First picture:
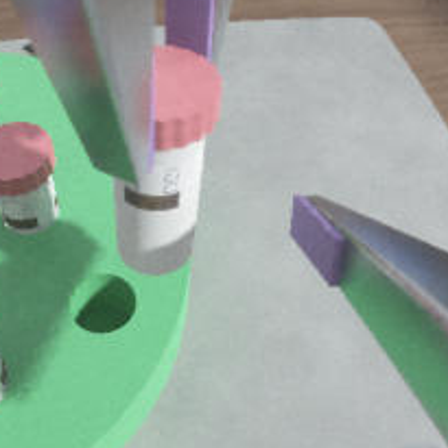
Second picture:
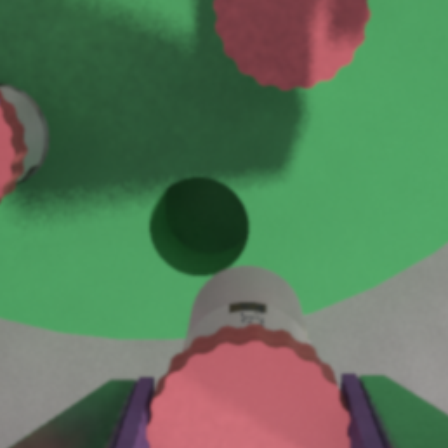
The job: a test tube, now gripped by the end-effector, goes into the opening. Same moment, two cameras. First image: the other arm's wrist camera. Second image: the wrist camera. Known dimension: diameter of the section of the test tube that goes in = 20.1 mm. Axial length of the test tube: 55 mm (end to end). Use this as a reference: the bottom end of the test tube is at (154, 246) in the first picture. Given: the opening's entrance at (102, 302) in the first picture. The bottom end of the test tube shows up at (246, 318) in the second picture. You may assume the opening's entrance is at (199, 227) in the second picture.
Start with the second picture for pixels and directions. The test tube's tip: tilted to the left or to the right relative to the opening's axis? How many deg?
left, 3°
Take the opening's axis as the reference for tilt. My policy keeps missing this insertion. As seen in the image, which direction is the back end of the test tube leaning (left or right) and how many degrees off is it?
Right, 3 degrees
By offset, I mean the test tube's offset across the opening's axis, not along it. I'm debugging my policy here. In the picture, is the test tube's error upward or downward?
Downward
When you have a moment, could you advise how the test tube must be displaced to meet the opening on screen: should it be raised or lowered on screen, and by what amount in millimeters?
Raised, 12.3 mm
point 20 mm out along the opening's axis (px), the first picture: (95, 268)
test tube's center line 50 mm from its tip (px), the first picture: (157, 98)
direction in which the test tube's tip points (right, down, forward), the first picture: [0.05, 0.71, 0.70]
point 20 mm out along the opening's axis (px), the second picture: (188, 245)
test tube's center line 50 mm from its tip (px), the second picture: (248, 424)
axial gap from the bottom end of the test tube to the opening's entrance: 0.0251 m
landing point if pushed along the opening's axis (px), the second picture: (252, 286)
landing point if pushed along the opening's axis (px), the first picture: (155, 291)
